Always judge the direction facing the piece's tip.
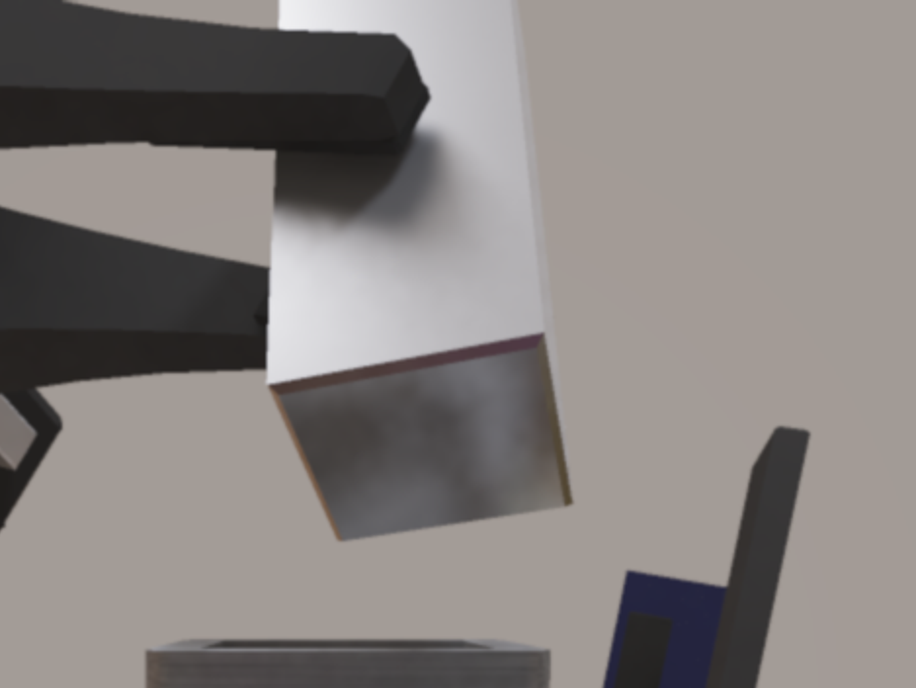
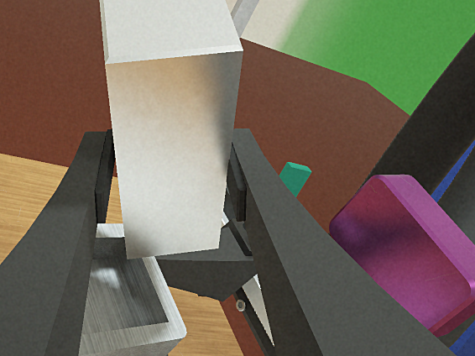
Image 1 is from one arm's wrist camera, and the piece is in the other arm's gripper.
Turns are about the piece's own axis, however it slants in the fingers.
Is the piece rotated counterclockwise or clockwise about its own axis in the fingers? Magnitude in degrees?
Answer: 6 deg clockwise
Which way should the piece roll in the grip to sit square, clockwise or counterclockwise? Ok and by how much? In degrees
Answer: 6 deg counterclockwise
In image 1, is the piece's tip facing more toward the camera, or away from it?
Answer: toward
